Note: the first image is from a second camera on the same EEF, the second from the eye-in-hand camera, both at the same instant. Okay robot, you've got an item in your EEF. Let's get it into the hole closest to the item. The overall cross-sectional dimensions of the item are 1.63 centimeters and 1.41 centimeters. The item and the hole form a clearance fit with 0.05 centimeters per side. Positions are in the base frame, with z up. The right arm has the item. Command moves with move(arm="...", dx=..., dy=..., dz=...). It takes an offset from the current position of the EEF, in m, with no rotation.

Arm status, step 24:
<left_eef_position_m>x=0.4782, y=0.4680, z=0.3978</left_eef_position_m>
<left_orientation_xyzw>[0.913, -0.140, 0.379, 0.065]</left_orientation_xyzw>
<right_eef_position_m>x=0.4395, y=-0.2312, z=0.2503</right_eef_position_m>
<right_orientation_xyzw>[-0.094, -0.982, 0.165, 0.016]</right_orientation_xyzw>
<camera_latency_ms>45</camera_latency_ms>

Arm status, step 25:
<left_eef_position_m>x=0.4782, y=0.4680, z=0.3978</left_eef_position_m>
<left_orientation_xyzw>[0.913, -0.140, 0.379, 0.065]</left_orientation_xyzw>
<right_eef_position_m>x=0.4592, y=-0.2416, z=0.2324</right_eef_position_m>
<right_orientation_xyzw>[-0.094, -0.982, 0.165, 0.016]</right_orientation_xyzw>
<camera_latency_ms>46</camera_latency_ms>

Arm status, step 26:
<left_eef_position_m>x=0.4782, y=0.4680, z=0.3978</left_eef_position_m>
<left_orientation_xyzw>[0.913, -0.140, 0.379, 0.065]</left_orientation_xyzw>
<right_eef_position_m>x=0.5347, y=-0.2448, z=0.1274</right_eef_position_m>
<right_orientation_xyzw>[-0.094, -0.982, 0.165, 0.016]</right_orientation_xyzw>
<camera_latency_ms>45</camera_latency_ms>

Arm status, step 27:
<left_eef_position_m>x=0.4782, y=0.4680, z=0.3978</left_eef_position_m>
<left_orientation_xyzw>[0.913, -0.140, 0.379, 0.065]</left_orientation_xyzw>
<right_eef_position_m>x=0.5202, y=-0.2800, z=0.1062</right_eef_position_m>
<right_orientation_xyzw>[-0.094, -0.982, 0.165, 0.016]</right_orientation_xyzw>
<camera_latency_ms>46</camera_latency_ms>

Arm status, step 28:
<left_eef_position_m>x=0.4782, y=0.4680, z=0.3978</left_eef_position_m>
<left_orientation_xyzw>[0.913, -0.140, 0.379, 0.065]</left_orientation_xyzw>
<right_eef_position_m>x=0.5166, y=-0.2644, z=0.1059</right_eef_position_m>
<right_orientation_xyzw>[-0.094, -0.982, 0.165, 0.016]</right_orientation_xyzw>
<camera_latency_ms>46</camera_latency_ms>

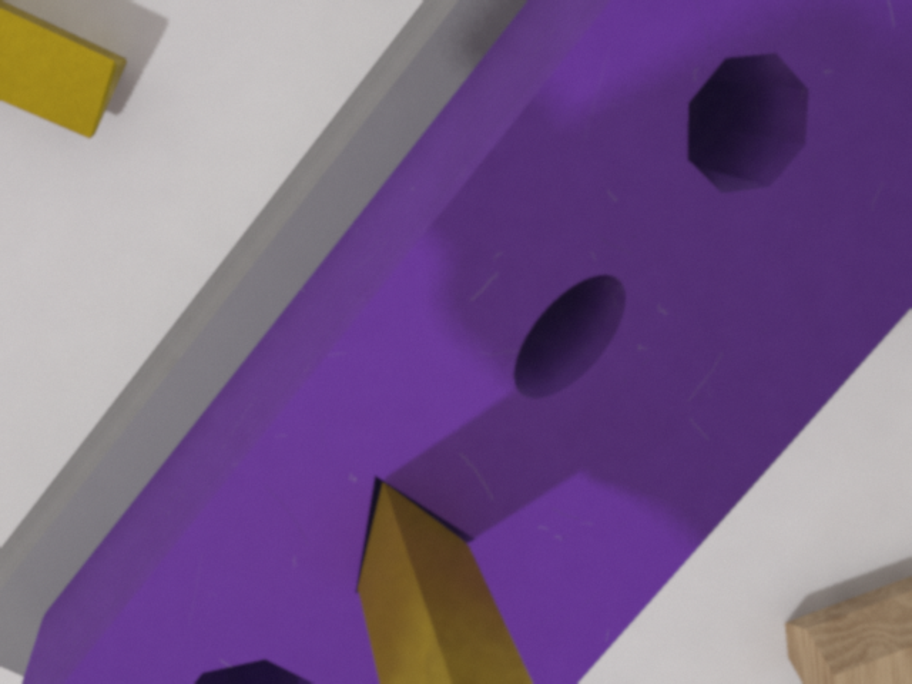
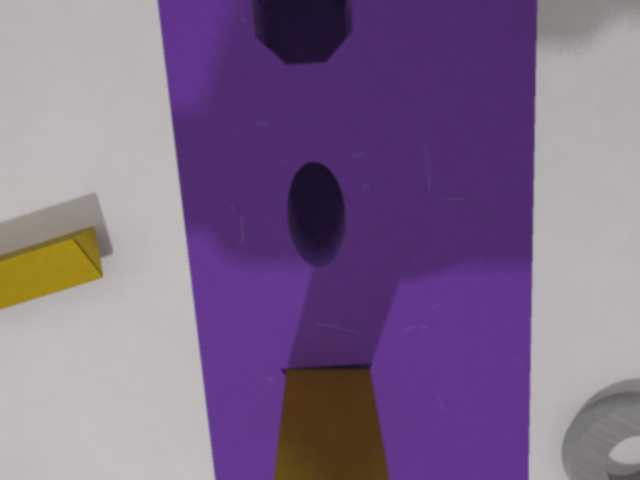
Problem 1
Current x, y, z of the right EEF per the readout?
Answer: x=0.5166, y=-0.2644, z=0.1059
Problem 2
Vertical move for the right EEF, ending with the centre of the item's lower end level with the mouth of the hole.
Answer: move(arm="right", dx=0.0000, dy=0.0000, dz=-0.0001)
